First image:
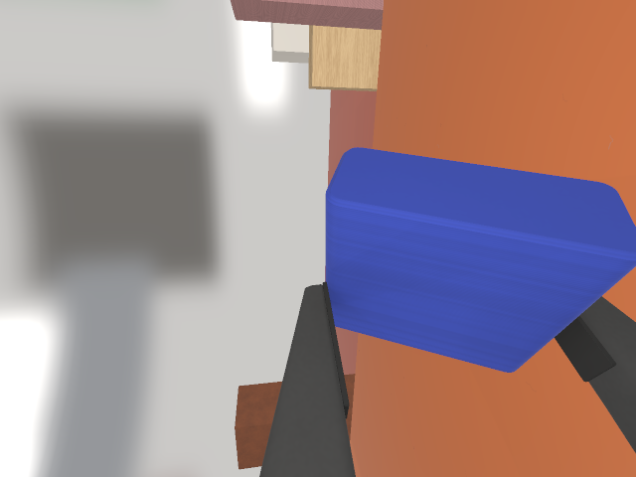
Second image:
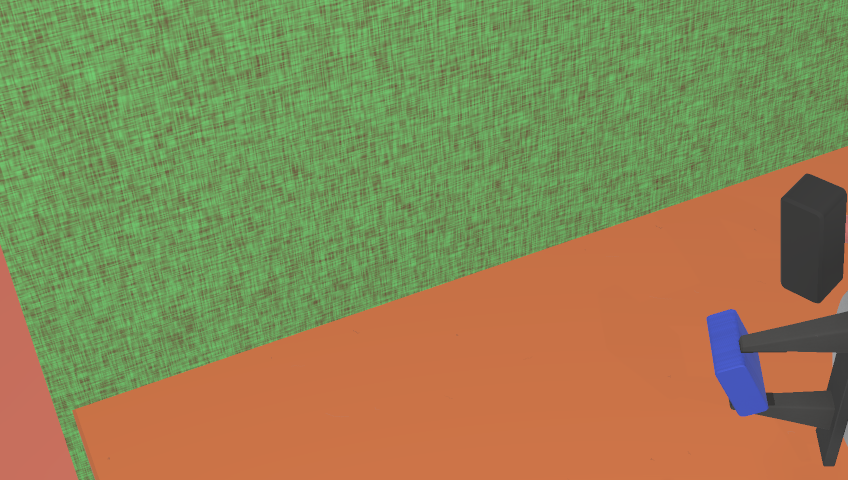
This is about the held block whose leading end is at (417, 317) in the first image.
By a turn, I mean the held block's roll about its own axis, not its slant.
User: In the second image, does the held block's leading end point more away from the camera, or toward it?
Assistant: Toward

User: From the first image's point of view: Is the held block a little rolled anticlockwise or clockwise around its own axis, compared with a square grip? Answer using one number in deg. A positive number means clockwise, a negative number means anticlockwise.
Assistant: 25

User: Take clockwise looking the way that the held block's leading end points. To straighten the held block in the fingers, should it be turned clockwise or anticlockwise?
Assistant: Anticlockwise
